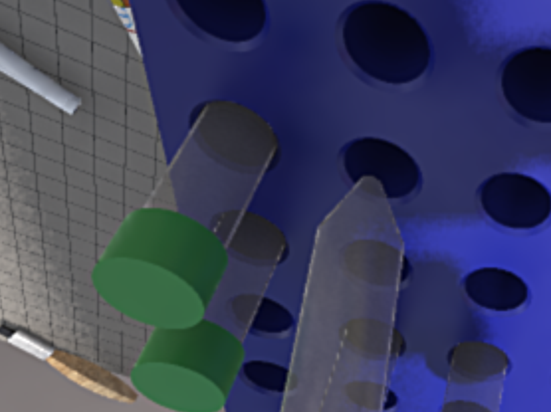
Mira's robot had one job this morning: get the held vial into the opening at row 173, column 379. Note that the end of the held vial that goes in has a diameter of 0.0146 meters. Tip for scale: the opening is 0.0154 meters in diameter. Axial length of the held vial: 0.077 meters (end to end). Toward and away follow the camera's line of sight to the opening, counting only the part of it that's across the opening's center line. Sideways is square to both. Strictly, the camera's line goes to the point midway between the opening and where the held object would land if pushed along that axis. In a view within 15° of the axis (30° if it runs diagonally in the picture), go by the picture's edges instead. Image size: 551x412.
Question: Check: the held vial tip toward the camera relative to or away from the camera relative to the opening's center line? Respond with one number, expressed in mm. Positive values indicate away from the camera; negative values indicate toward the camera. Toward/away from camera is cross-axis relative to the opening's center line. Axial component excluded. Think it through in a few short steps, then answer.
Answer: Tip at (370, 183), opening at (379, 173)
Gap along the axis ≈ 17.1 mm
Pushed straight in, it lands at (391, 126)
Its miss has a component of 47.3 px toward the camera
Scale that way ≈ 3.81 px/mm
Offset = 47.3 / 3.81 = 12.4 mm
Answer: -12.4
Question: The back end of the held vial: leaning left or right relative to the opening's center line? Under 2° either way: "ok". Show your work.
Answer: Tip at (370, 183)
30 mm back along its center line: (347, 323)
If it were straight, that would be at (326, 305)
The difference has a component of 26.0 px right
At about 6.52 px/mm, that's 26.0 / 6.52 = 4.0 mm
Its back end leans asin(4.0 / 30) = 8° that way, so its tip points left
Answer: Right
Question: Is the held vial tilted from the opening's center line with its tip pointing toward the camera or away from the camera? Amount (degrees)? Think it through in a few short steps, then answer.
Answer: If it were straight, the held vial would be seen about 43° from end-on
It's seen about 50° from end-on
Its back end leans 50 - 43 = 7° away from the camera, so its tip points toward the camera
Answer: Toward, 7°
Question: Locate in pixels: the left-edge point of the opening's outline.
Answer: (343, 157)
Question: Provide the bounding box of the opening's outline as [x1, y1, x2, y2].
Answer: [342, 142, 417, 202]
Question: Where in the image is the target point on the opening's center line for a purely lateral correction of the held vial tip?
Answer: (359, 229)
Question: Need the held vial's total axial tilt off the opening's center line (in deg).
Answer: 10°
